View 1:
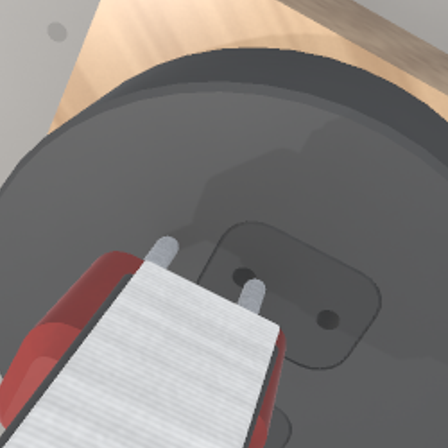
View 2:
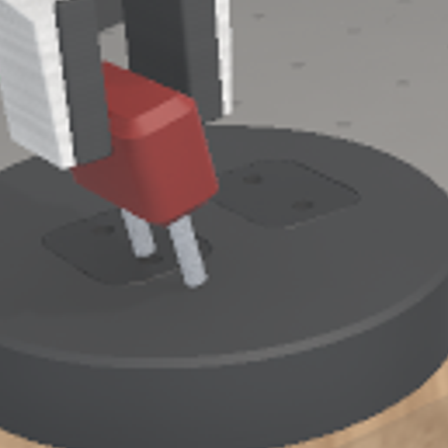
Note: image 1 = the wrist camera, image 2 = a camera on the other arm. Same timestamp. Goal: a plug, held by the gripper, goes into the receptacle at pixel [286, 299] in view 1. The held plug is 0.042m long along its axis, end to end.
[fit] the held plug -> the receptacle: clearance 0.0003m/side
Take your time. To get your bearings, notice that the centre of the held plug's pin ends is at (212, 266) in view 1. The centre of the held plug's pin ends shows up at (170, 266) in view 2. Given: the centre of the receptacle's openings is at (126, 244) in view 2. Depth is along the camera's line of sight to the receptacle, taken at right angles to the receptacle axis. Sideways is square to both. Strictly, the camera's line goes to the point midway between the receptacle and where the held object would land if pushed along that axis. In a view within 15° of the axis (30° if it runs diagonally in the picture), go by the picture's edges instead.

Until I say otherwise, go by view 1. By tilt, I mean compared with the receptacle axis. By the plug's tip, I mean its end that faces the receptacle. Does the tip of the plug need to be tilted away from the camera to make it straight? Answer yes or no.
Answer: no
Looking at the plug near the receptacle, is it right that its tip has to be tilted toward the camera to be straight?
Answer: Yes
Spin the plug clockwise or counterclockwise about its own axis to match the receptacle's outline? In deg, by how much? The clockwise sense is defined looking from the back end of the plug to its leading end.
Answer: 0°
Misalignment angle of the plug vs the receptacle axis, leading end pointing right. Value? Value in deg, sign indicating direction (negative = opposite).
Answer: -2
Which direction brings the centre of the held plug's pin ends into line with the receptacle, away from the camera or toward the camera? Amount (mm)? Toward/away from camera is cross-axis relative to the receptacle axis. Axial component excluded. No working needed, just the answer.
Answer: Away, 1.0 mm
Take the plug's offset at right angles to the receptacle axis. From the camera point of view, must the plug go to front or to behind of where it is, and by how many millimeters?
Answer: To behind, 1.0 mm
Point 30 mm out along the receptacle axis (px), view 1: (237, 439)
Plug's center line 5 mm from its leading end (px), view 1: (205, 280)
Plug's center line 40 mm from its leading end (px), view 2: (119, 97)
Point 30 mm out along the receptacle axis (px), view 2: (114, 114)
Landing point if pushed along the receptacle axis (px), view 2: (170, 269)
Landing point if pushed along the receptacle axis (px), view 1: (213, 264)
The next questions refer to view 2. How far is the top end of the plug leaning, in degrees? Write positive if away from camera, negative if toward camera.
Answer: -5°
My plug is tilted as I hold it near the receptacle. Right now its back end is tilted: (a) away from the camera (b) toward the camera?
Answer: b
